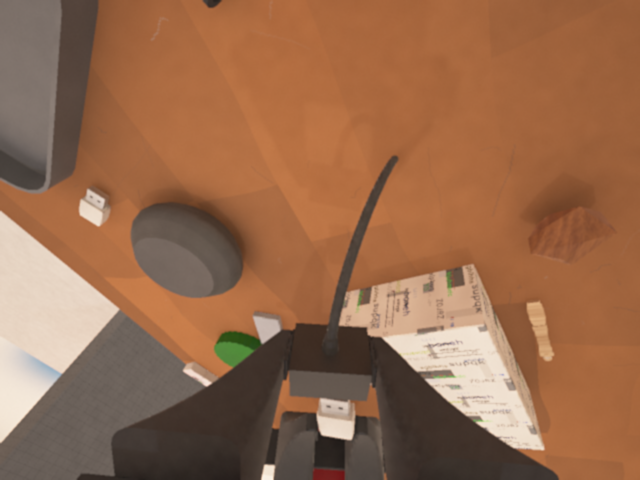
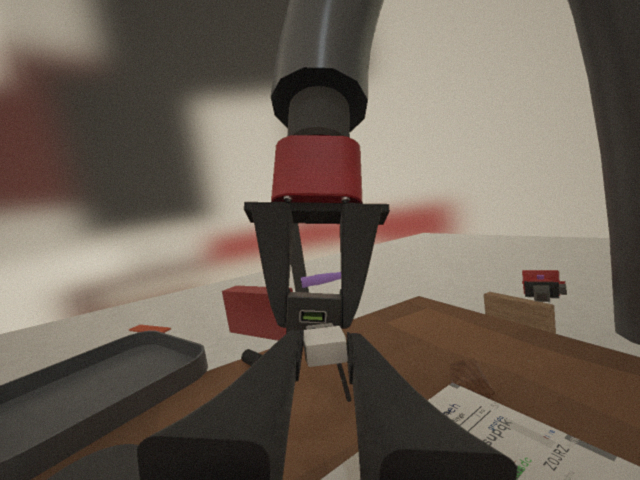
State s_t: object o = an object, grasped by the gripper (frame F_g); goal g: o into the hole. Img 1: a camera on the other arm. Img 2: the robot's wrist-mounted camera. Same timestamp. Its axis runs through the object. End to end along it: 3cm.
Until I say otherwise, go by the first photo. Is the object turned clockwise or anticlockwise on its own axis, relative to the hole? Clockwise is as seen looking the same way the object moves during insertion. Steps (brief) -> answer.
Across its tip, its midline runs from (320, 393) to (348, 397)
Matched to the hole, that would run from (320, 395) to (348, 395)
So it's rolled about 8° anticlockwise
=> Anticlockwise
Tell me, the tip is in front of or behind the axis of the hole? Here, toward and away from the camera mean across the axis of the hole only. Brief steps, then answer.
The first photo: tip at (334, 395), hole at (327, 374)
The second photo: tip at (319, 329), hole at (312, 316)
Let g be the gap along the axis, d the offset away from the first photo's camera, and s the offset to the right in the first photo
s ≈ 3.7 mm
In the first photo it looks 7.7 mm out along the axis: 0.55 g - 0.83 d + 0.02 s = 7.7
In the second photo it looks 4.9 mm out along the axis: 0.22 g + 0.95 d - 0.2 s = 4.9
Solving: g = 16.9 mm, d = 2.0 mm
=> Behind
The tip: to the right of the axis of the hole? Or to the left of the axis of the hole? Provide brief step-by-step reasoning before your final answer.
Tip at (334, 395), hole at (327, 374)
Gap along the axis ≈ 16.8 mm
Pushed straight in, it lands at (337, 371)
Its miss has a component of 9.5 px to the right
Scale that way ≈ 2.56 px/mm
Offset = 9.5 / 2.56 = 3.7 mm
=> Right
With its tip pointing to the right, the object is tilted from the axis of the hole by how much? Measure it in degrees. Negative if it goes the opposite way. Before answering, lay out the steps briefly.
Tip at (334, 395)
30 mm back along its center line: (337, 428)
If it were straight, that would be at (330, 430)
The difference has a component of 6.6 px to the right
At about 2.1 px/mm, that's 6.6 / 2.1 = 3.1 mm
Its back end leans asin(3.1 / 30) = 6° that way, so its tip points to the left
=> -6
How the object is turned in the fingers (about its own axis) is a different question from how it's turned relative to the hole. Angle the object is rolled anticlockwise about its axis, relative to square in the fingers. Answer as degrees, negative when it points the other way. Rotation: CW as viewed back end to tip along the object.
8
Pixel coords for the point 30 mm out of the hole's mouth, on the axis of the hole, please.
(324, 414)
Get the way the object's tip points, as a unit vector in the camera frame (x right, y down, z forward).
[-0.07, -0.82, -0.57]
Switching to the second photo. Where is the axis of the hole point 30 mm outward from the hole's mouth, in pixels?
(310, 332)
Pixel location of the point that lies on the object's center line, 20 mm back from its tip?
(324, 344)
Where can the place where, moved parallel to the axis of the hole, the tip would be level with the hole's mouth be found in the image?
(320, 320)
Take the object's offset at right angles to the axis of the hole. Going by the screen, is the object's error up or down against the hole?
The error is down on the screen.
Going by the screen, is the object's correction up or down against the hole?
The correction is up on the screen.
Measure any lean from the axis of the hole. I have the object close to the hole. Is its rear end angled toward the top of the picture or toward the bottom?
Bottom
